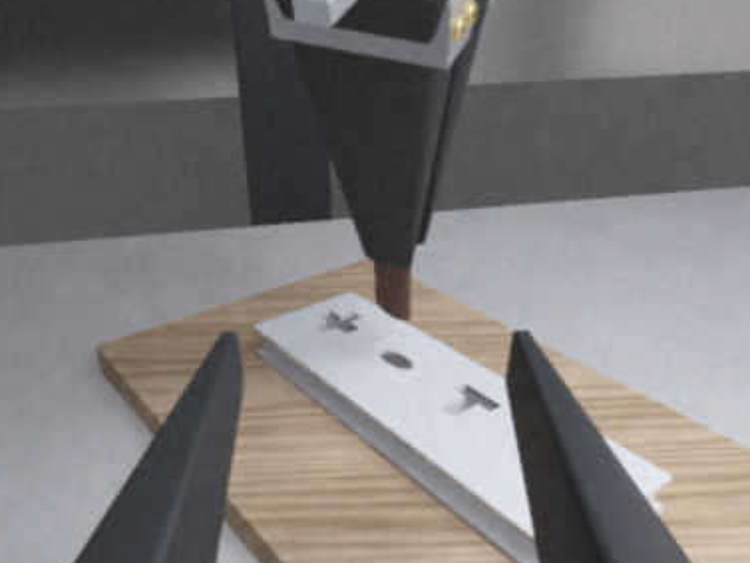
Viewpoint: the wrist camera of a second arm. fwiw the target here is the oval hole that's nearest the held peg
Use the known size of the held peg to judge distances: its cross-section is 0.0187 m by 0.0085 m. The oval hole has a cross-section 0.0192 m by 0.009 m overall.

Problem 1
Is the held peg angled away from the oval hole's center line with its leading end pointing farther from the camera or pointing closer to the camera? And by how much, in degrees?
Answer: Farther, 21 degrees

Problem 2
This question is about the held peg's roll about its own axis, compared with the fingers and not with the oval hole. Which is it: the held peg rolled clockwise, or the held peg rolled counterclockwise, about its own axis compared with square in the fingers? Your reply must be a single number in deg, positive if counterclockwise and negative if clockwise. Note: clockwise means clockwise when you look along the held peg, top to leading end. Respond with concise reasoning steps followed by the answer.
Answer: Across its leading end, its midline runs from [387, 313] to [398, 304]
Square in the fingers, that would run from [389, 314] to [396, 303]
So it's rolled about 24° clockwise
=> -24

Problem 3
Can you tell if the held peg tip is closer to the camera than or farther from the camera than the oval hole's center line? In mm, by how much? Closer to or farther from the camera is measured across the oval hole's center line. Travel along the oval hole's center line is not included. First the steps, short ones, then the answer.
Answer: Leading end at [393, 308], oval hole at [395, 358]
Gap along the axis ≈ 24.4 mm
Pushed straight in, it lands at [392, 360]
Its miss has a component of 1.7 px closer to the camera
Scale that way ≈ 1.25 px/mm
Offset = 1.7 / 1.25 = 1.4 mm
=> Closer, 1.4 mm

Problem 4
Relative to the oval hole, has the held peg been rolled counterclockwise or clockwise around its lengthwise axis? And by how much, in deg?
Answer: Counterclockwise, 3 degrees

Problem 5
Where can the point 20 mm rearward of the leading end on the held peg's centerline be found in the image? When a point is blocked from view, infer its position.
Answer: [392, 274]

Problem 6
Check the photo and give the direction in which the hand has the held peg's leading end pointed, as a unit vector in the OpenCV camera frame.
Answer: [0.05, 0.64, 0.77]

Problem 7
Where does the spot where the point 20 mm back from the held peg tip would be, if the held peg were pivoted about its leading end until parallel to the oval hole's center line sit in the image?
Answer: [393, 263]
